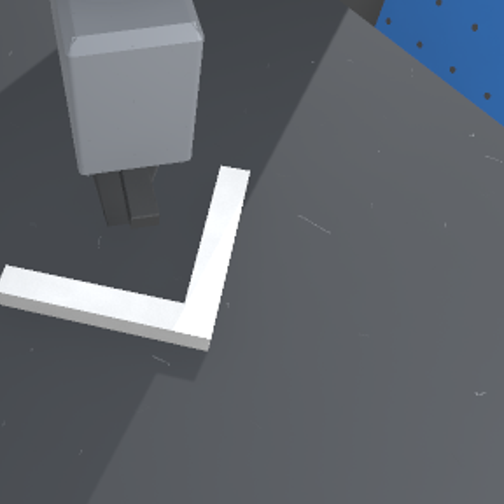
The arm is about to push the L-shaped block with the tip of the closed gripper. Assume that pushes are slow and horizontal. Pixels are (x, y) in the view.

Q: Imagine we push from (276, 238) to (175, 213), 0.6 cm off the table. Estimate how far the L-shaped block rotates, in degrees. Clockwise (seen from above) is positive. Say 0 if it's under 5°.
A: -28
